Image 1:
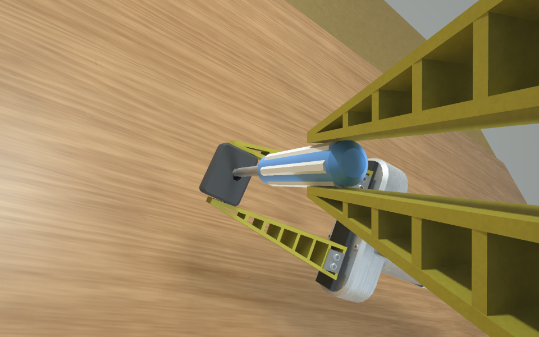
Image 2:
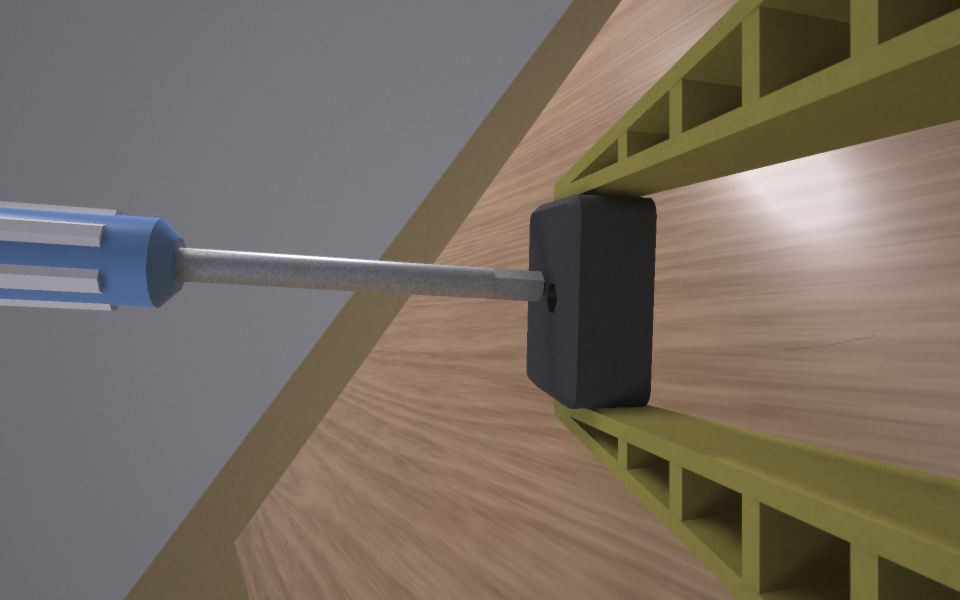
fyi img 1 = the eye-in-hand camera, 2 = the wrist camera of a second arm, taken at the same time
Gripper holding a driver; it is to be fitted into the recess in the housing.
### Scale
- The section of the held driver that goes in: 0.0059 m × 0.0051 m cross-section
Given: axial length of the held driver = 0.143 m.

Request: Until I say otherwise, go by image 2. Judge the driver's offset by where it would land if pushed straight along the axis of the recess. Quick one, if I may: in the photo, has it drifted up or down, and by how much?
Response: Up, 2 mm
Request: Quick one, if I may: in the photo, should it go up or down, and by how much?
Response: Down, 2 mm
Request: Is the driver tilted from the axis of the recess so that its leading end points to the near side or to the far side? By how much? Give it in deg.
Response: 0 deg
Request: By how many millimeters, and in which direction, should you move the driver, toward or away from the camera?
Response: 2 mm toward the camera
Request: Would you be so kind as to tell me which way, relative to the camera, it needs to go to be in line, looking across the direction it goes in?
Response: Toward the camera
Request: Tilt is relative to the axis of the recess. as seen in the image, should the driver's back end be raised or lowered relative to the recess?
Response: it should be lowered.
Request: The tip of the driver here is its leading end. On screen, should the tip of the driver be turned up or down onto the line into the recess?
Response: up
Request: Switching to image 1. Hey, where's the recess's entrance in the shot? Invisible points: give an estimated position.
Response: [237, 176]
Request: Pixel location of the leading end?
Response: [236, 172]
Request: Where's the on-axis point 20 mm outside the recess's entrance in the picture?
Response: [244, 177]
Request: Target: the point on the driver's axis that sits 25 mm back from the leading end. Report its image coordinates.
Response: [246, 171]
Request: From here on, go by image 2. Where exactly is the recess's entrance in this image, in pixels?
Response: [551, 298]
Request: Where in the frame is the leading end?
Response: [541, 286]
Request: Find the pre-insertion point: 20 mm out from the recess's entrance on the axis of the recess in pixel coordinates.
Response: [448, 297]
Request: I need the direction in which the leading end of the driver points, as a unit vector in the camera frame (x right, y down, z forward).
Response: [0.98, 0.05, 0.19]
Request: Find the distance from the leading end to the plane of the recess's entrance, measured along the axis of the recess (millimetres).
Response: 1 mm
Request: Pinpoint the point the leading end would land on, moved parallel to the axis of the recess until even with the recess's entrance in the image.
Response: [548, 286]
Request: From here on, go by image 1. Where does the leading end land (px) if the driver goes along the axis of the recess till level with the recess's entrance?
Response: [235, 172]
